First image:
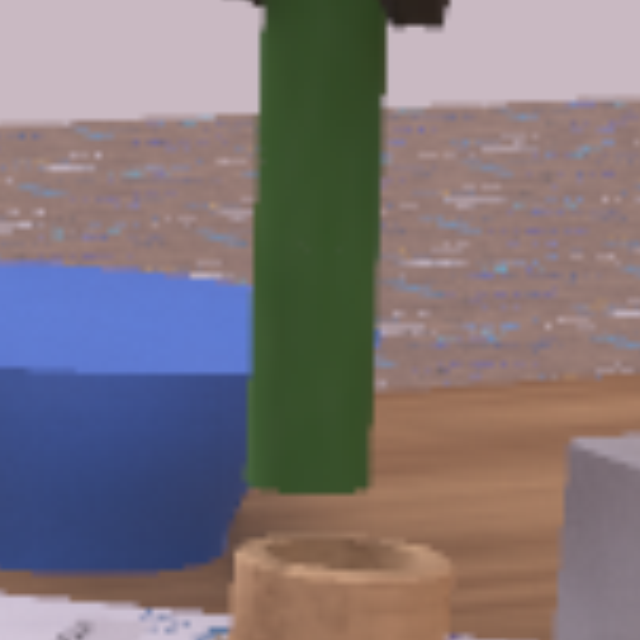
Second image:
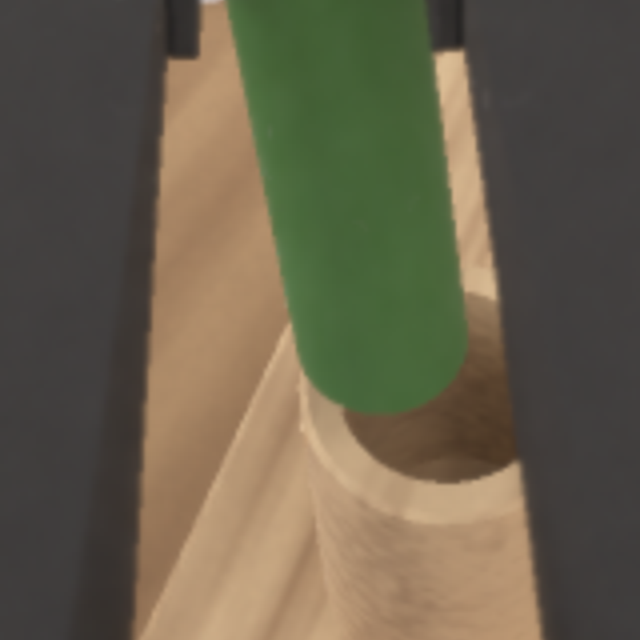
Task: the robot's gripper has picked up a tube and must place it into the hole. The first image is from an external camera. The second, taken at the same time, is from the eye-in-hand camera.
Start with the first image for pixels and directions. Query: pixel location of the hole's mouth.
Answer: (344, 554)
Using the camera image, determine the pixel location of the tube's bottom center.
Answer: (307, 483)
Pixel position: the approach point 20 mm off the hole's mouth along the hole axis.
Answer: (364, 259)
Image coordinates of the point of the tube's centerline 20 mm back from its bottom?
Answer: (318, 187)
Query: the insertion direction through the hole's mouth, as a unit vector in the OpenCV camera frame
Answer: [-0.07, 0.99, 0.14]
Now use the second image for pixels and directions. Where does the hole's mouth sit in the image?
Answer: (446, 384)
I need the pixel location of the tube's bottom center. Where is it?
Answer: (381, 336)
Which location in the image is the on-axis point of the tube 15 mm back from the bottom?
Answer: (353, 164)
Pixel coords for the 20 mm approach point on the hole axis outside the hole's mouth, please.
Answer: (429, 156)
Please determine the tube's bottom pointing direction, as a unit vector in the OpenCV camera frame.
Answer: [0.14, 0.67, 0.73]
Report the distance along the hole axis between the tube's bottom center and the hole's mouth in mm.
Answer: 4.4 mm
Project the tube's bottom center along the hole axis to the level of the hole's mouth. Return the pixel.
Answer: (386, 383)
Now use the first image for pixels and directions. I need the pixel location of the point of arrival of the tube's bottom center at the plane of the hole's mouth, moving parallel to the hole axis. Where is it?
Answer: (303, 549)
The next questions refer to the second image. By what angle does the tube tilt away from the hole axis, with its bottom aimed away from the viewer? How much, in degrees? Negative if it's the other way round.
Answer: 0
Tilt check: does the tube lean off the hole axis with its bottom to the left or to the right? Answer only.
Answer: Right
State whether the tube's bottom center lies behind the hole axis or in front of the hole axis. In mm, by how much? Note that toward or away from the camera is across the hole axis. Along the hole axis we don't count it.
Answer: 0.3 mm behind
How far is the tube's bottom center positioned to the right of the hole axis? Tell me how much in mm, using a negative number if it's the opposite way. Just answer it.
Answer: -2.9
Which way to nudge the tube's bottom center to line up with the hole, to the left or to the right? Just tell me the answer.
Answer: Right
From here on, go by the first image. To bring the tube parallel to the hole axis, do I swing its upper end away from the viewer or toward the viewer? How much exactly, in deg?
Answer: 0 degrees
